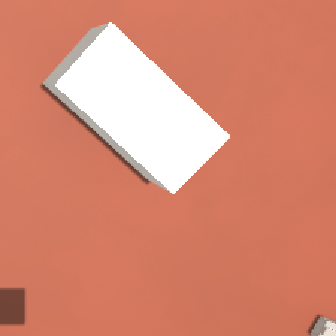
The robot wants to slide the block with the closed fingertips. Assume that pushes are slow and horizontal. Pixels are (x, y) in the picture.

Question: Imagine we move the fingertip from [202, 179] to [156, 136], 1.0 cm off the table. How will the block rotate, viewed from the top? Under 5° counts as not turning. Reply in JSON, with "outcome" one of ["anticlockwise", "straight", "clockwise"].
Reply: {"outcome": "straight"}
